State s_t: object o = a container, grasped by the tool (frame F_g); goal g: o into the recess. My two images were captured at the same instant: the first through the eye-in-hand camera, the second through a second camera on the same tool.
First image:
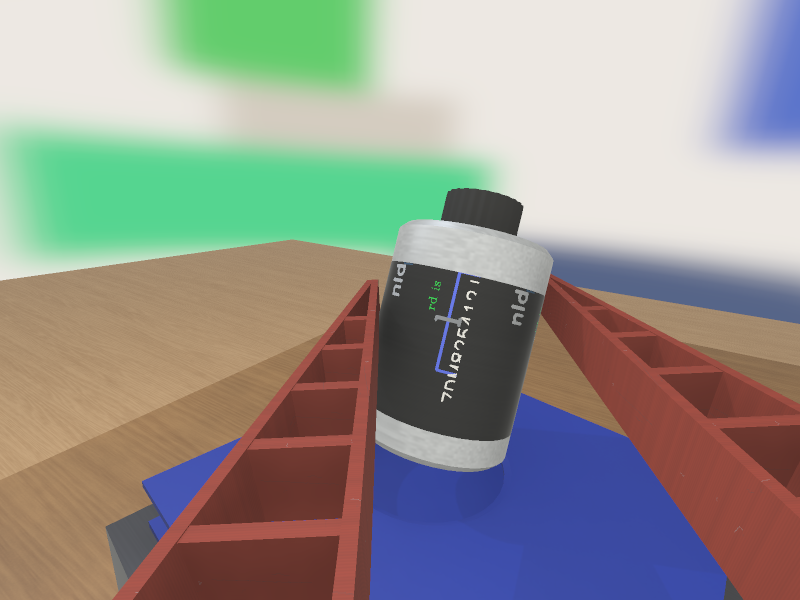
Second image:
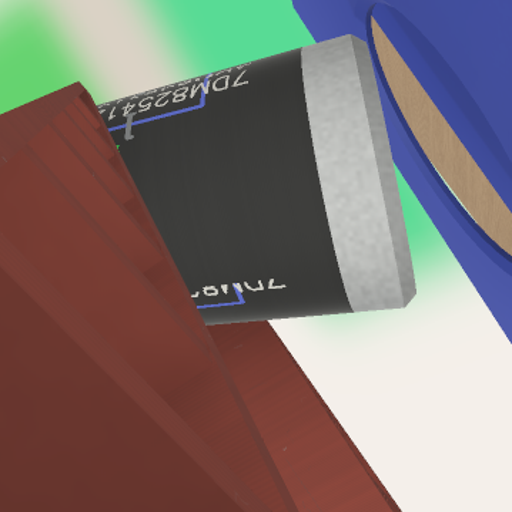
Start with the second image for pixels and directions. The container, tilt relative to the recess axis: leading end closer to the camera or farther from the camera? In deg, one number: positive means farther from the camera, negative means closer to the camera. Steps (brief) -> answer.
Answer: If it were straight, the container would be seen about 82° from end-on
It's seen about 89° from end-on
Its rear end leans 89 - 82 = 7° farther from the camera, so its leading end points closer to the camera
Answer: -7
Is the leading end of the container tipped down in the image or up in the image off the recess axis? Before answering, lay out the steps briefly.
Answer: Leading end at (390,167)
30 mm back along its center line: (213,199)
If it were straight, that would be at (226,245)
The difference has a component of 47.4 px up in the image
At about 5.36 px/mm, that's 47.4 / 5.36 = 8.8 mm
Its rear end leans asin(8.8 / 30) = 17° that way, so its leading end points down in the image
Answer: Down
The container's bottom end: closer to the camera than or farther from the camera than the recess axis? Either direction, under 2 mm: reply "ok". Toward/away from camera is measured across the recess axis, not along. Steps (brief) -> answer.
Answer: The second image: leading end at (390,167), recess at (437,138)
The first image: leading end at (427,436), recess at (425,455)
Let g be the gap along the axis, d the offset away from the second image's camera, and s the offset downward in the second image
s ≈ 0.9 mm
In the second image it looks 7.9 mm out along the axis: 0.98 g + 0.21 d = 7.9
In the first image it looks 0.2 mm across the axis (right is positive): -0.66 d - 0.75 s = 0.2
Solving: g = 8.3 mm, d = -1.3 mm
Answer: ok
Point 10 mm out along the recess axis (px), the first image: (427,429)
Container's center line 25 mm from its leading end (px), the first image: (446,358)
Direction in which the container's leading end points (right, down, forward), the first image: [-0.23, 0.97, 0.03]
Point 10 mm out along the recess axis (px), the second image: (377,167)
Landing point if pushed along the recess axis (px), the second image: (442,142)
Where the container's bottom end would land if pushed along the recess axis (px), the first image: (425,459)
